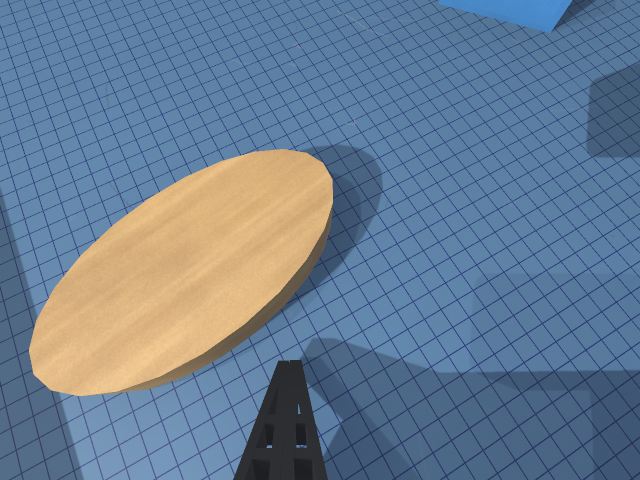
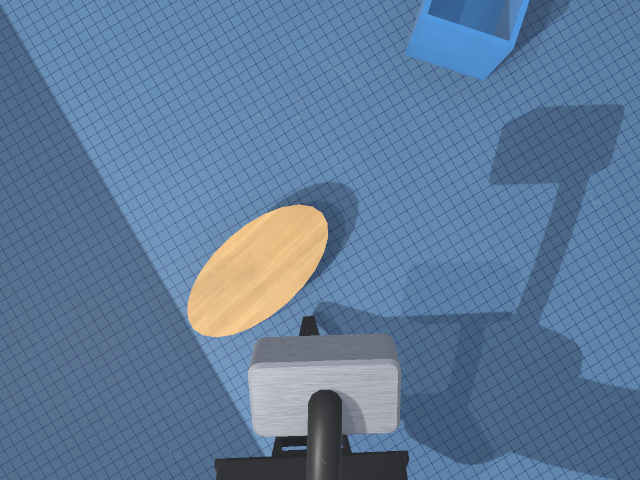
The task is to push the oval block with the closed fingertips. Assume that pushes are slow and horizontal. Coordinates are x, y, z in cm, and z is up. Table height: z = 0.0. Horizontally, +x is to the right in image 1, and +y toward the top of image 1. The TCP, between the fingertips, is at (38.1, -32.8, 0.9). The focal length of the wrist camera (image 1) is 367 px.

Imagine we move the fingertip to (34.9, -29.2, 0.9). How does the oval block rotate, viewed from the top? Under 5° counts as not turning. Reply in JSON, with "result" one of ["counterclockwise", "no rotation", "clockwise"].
{"result": "no rotation"}

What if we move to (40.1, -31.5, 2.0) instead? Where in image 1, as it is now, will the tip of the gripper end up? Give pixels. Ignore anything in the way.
(344, 329)
